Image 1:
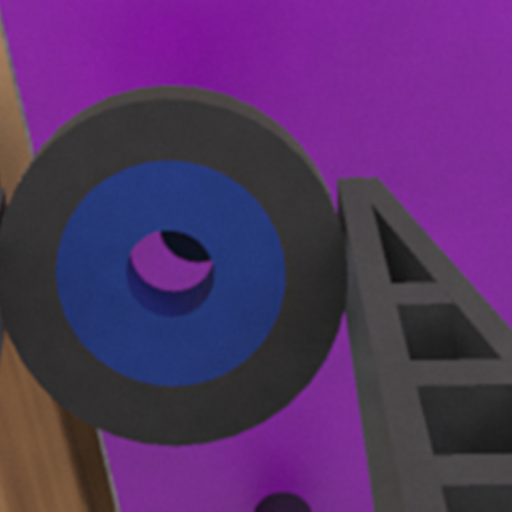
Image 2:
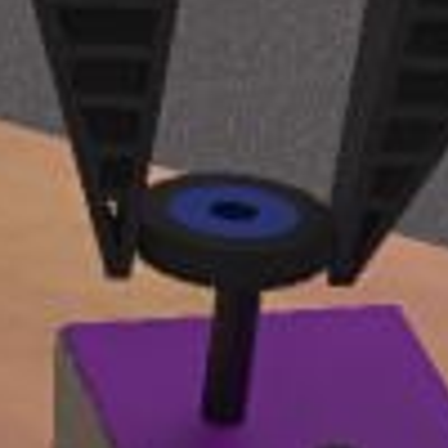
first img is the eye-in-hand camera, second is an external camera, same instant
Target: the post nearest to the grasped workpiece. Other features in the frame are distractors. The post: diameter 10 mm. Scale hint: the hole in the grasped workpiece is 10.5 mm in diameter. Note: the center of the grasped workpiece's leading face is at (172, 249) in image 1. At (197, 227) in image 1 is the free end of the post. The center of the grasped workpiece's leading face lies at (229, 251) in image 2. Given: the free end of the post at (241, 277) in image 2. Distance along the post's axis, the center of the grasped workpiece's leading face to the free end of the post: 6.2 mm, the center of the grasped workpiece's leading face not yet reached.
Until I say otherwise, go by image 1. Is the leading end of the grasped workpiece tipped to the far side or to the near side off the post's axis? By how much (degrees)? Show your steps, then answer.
If it were straight, the grasped workpiece would be seen about 25° from end-on
It's seen about 18° from end-on
Its tail end leans 25 - 18 = 7° to the near side, so its leading end points to the far side
So: 7° to the far side

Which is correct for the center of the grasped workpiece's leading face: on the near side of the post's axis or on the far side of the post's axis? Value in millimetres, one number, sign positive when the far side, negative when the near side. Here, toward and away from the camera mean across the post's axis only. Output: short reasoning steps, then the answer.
Image 1: leading end at (172, 249), post at (197, 227)
Image 2: leading end at (229, 251), post at (241, 277)
Let g be the gap along the axis, d the offset away from image 1's camera, and s the offset to the right in image 1
s ≈ -3.1 mm
In image 1 it looks 2.8 mm out along the axis: 0.41 g + 0.91 d + 0.02 s = 2.8
In image 2 it looks 4.9 mm out along the axis: 0.86 g - 0.51 d + 0.06 s = 4.9
Solving: g = 6.1 mm, d = 0.4 mm
So: 0.4

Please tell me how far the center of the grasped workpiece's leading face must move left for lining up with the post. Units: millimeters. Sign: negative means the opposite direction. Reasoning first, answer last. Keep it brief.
Leading end at (172, 249), post at (197, 227)
Gap along the axis ≈ 6.2 mm
Pushed straight on, it lands at (173, 228)
Its miss has a component of 23.7 px left
Scale that way ≈ 7.73 px/mm
Offset = 23.7 / 7.73 = 3.1 mm
So: -3.1
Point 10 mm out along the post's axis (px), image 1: (197, 261)
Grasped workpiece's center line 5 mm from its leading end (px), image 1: (171, 262)
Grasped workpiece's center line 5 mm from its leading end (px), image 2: (232, 229)
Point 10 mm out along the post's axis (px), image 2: (246, 236)
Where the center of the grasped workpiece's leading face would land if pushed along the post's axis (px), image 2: (226, 276)

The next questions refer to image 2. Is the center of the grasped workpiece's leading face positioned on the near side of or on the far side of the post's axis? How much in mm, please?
0.7 mm to the near side
